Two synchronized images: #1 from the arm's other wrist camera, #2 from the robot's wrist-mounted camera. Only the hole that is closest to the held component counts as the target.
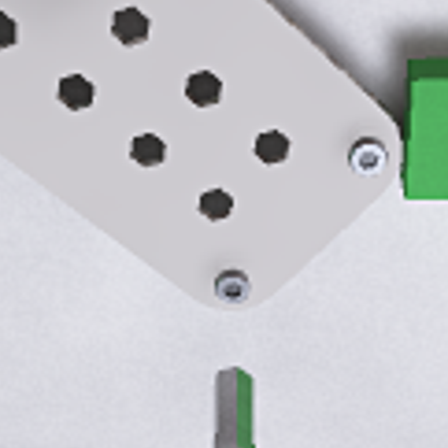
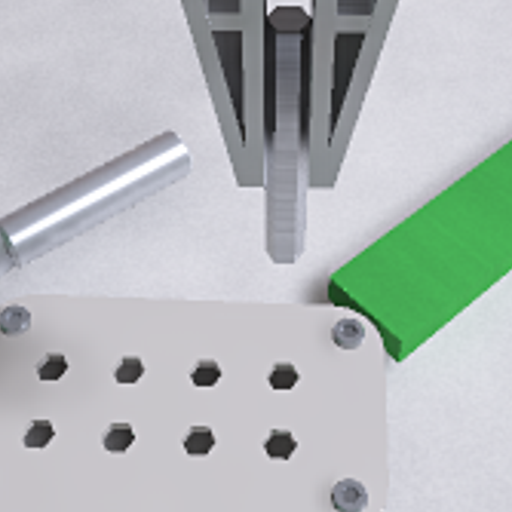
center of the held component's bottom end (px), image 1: [232, 381]
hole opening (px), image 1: [215, 204]
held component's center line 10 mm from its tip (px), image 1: [233, 440]
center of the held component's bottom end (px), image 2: [284, 250]
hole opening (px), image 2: [279, 444]
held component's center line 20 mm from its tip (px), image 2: [286, 133]
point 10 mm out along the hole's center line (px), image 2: [280, 409]
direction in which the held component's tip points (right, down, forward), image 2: [0.00, 0.69, 0.73]
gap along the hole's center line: 4.16 cm
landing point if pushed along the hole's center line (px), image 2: [281, 424]
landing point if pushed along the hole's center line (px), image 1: [232, 189]
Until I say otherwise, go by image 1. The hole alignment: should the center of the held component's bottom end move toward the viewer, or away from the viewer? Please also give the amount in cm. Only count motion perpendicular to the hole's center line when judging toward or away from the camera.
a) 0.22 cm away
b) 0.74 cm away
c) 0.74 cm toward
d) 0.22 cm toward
a
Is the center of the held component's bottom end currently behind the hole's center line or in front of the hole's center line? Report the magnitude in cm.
in front, 0.22 cm
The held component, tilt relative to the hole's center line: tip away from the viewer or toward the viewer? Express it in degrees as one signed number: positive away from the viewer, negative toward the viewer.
0
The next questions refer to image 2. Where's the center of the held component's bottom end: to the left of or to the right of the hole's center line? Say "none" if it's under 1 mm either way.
none
